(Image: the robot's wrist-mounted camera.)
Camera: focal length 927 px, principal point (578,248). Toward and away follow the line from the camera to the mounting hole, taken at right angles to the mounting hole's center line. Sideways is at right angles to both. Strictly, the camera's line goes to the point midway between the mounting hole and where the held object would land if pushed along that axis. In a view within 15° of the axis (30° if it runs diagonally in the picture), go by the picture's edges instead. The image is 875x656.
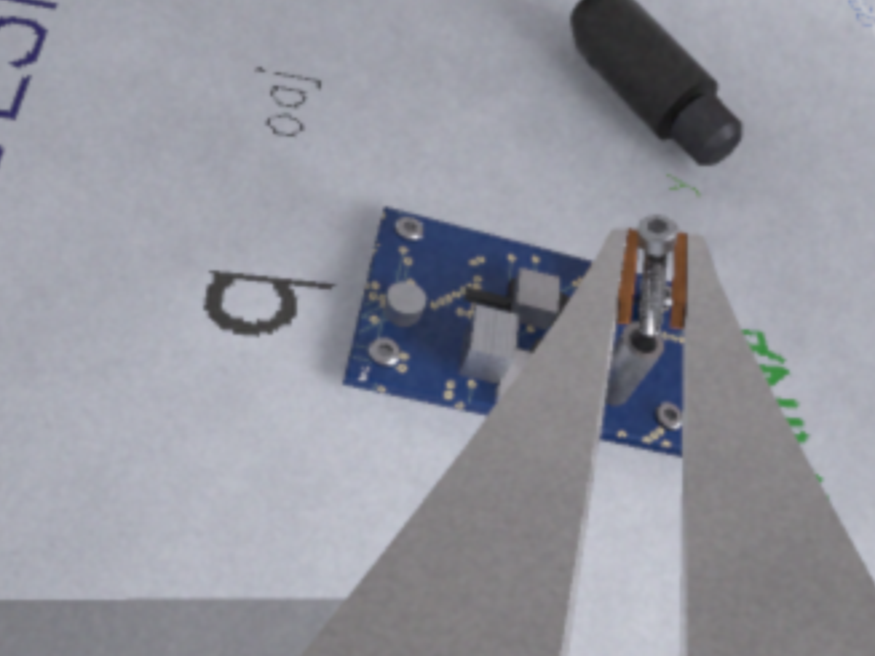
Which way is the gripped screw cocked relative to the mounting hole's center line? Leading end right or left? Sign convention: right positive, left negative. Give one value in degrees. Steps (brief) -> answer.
Leading end at (649,327)
20 mm back along its center line: (656,244)
If it were straight, that would be at (701,255)
The difference has a component of 42.5 px left
At about 6.4 px/mm, that's 42.5 / 6.4 = 6.6 mm
Its upper end leans asin(6.6 / 20) = 19° that way, so its leading end points right
So: 19

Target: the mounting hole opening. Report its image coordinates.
(643,340)

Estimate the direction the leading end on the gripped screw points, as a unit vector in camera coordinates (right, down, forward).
[0.00, 0.71, 0.71]

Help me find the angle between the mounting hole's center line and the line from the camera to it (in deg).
43

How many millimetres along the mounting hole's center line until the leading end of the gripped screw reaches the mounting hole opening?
2.5 mm

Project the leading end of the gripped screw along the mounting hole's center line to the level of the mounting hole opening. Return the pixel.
(644,335)
